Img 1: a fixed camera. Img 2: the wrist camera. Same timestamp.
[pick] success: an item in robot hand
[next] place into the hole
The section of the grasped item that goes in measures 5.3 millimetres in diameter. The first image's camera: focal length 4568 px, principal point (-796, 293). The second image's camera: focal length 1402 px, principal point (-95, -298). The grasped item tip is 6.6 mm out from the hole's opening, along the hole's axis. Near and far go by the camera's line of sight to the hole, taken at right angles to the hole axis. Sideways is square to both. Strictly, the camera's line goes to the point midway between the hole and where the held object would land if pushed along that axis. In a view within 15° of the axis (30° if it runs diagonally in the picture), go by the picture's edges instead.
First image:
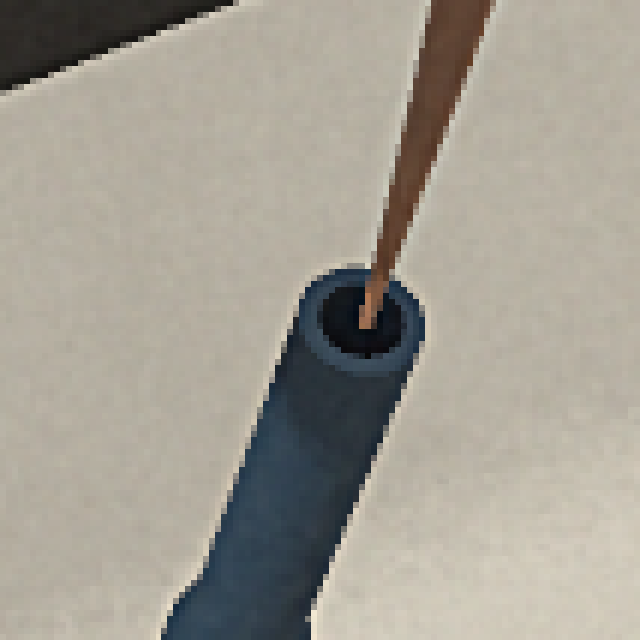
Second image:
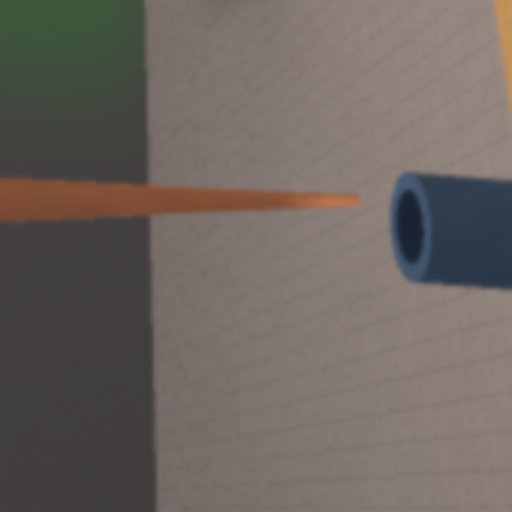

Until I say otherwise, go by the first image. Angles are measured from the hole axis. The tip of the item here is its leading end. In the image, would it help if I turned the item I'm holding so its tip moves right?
No

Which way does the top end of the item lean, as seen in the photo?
Left

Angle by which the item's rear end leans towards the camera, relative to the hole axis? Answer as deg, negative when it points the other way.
-4

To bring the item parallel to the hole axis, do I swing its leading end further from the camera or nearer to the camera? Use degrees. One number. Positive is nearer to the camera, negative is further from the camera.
-4

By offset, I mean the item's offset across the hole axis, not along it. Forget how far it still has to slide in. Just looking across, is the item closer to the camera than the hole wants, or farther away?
closer

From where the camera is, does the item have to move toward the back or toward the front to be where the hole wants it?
back
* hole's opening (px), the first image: (361, 320)
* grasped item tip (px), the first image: (365, 324)
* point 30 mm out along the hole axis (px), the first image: (436, 128)
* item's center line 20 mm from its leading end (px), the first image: (409, 178)
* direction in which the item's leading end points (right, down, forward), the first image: [0.03, 0.59, 0.81]
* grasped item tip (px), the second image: (359, 200)
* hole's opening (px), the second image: (409, 226)
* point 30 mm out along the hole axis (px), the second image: (119, 203)
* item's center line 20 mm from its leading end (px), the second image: (159, 200)
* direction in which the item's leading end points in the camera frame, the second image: [1.00, 0.00, 0.00]
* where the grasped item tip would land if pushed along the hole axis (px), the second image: (424, 205)
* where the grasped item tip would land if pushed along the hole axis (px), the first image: (350, 363)

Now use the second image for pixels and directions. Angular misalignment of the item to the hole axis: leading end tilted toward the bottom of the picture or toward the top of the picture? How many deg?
4° up

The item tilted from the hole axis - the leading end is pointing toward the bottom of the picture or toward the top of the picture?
up
